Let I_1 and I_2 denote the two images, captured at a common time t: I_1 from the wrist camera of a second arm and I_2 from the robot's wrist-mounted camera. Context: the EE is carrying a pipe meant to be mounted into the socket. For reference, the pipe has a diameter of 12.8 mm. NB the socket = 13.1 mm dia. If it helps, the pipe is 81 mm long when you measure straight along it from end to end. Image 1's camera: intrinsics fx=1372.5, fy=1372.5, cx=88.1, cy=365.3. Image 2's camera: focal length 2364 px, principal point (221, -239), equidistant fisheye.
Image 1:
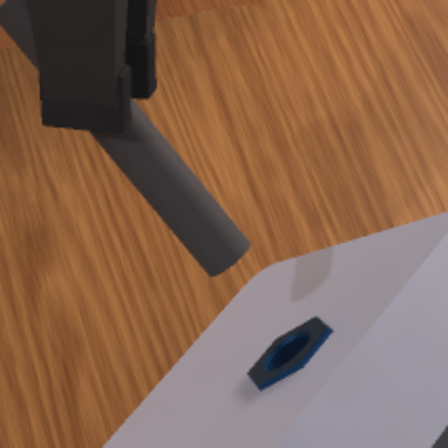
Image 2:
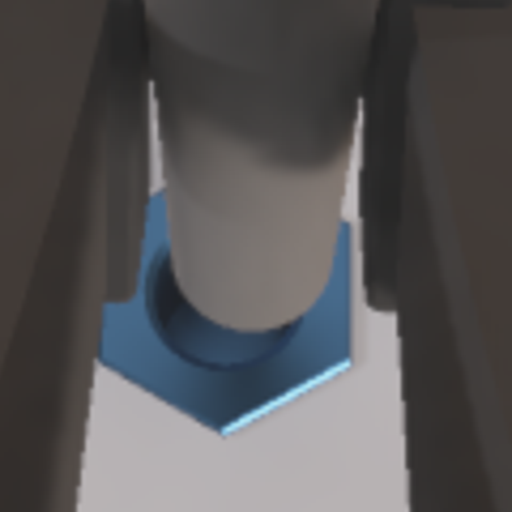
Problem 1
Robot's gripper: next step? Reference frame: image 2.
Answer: Shift the pipe 0.002 m left and 0.003 m up in the image. Then guide it straight in.
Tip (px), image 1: (229, 259)
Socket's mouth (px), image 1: (286, 350)
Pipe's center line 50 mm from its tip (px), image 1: (97, 99)
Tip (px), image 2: (252, 252)
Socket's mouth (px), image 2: (225, 291)
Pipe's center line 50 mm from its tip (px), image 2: (258, 57)
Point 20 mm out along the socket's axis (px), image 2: (225, 240)
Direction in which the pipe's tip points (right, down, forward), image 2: [0.00, 0.43, 0.90]
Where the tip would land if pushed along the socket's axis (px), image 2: (250, 320)
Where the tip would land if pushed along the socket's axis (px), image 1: (297, 341)
